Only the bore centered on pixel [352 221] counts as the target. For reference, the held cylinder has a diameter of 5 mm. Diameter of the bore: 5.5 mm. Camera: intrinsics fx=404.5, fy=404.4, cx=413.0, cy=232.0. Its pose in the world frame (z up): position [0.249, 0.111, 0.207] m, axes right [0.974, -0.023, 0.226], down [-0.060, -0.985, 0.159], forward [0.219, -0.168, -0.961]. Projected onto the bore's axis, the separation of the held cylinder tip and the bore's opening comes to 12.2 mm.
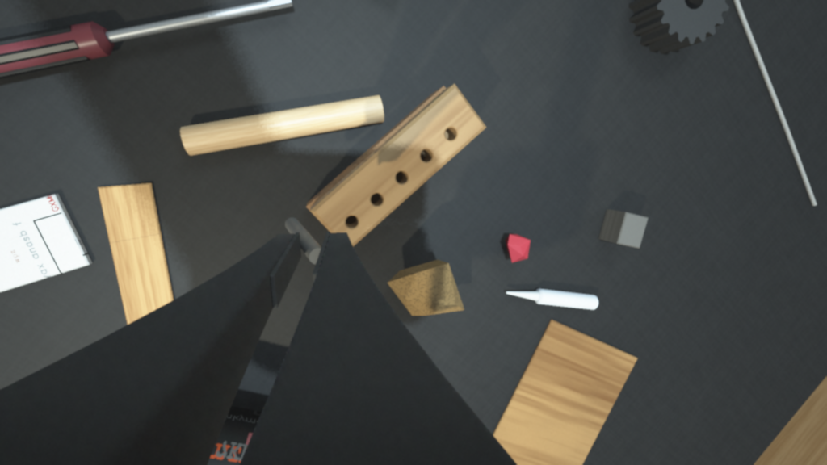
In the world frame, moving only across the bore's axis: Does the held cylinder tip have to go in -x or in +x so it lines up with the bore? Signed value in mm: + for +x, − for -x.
23
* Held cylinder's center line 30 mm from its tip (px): x=310, y=247
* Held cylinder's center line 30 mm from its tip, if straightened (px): x=285, y=237
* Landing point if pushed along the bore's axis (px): x=293, y=219
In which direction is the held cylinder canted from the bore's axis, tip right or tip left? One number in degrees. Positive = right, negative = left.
-14
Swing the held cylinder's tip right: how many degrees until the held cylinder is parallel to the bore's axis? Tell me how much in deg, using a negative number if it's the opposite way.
14
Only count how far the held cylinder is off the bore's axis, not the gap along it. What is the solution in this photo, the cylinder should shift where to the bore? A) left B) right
B
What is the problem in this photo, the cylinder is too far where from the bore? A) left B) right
A
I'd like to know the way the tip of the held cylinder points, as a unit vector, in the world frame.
[-0.24, 0.12, -0.96]
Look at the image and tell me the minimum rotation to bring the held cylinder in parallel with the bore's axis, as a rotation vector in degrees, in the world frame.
[-7, -14, 0]
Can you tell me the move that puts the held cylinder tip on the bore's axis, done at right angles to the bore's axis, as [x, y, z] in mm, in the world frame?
[23.4, -2.2, 0.0]
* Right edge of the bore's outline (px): x=358, y=221
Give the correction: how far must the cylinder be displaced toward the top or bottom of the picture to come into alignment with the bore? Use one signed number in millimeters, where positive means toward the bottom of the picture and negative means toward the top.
+2 mm
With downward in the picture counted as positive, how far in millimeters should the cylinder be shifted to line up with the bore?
+2 mm
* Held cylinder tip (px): x=291, y=223
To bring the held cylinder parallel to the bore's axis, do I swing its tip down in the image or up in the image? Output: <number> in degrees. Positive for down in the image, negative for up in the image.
7
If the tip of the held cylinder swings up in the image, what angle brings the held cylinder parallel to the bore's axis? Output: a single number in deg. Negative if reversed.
-7
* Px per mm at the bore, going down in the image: 2.4
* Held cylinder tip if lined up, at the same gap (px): x=354, y=226
